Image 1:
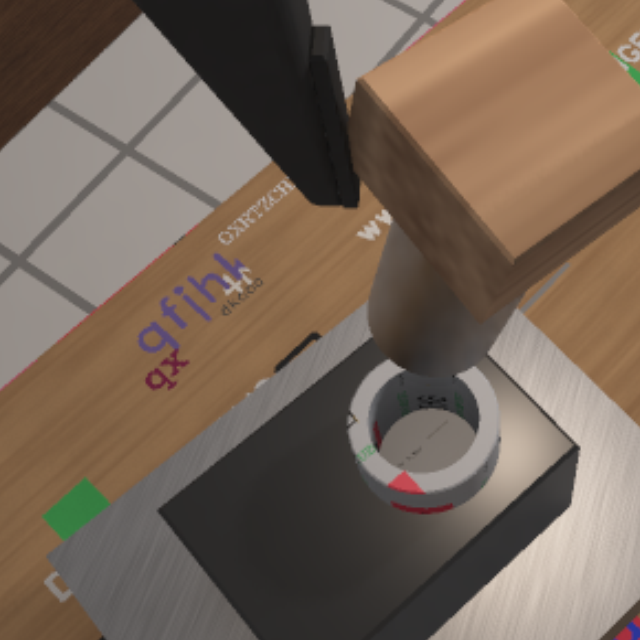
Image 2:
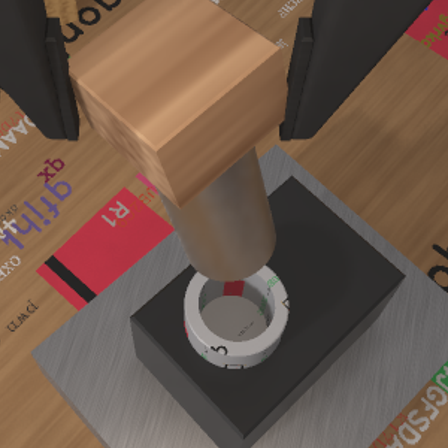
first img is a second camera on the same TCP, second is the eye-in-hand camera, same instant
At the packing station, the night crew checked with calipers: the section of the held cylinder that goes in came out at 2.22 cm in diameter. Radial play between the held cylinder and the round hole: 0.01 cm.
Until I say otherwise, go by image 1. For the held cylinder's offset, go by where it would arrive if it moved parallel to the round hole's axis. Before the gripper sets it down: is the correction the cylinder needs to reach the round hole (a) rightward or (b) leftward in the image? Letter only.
b
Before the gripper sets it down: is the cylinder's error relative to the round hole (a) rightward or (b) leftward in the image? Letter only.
a
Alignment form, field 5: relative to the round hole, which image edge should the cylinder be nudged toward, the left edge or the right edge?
Left edge
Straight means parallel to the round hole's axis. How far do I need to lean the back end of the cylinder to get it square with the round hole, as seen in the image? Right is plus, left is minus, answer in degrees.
-11°
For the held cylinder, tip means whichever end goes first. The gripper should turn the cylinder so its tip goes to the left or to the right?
So the tip goes to the right.
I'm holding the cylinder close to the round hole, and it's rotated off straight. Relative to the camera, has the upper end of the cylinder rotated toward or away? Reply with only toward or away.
toward
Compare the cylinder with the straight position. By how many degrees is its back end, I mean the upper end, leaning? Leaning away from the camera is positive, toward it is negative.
-7°
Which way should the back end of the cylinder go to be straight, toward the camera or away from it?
Away from the camera, by 7°.
